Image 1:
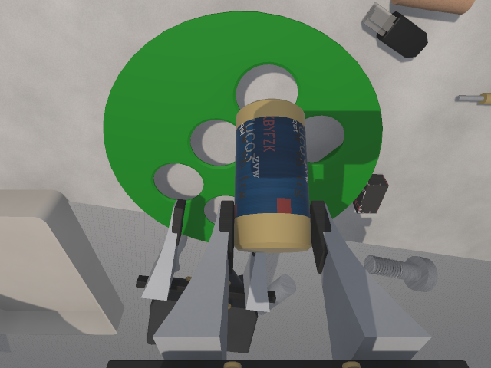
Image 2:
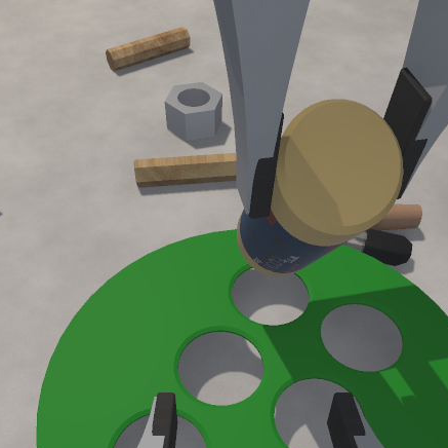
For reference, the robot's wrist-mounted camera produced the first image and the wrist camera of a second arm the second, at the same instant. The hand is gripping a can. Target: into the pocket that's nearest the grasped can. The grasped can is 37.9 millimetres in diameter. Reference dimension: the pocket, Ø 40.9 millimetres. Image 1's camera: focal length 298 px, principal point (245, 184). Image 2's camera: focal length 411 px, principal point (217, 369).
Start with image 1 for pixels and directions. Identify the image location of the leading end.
(270, 115)
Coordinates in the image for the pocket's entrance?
(266, 96)
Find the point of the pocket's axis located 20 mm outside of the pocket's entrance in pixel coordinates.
(268, 111)
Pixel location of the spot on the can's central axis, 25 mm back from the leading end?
(270, 157)
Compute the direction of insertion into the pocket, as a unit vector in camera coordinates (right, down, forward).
[0.00, -0.65, 0.76]
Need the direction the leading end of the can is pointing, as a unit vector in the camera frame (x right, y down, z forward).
[0.01, -0.96, 0.29]
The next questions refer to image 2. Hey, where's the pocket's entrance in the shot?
(270, 291)
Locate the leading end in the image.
(276, 235)
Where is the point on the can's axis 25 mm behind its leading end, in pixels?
(292, 218)
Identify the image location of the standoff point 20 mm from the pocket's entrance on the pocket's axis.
(275, 265)
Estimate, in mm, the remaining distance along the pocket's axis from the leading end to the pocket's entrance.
34.4 mm
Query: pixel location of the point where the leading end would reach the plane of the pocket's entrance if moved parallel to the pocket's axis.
(267, 285)
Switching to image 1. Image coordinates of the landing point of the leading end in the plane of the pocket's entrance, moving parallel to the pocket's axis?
(266, 90)
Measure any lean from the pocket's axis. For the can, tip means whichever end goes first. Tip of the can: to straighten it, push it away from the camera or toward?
Away
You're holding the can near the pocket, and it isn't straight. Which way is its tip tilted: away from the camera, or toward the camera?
toward
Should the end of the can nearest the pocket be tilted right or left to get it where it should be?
left
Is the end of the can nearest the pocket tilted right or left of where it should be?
right
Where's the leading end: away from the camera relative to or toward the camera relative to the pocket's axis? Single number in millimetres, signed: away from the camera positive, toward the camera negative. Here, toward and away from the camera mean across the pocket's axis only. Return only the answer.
-4.6
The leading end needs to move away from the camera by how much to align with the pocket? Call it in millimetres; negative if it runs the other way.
4.6
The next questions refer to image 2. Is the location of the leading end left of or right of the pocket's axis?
Left
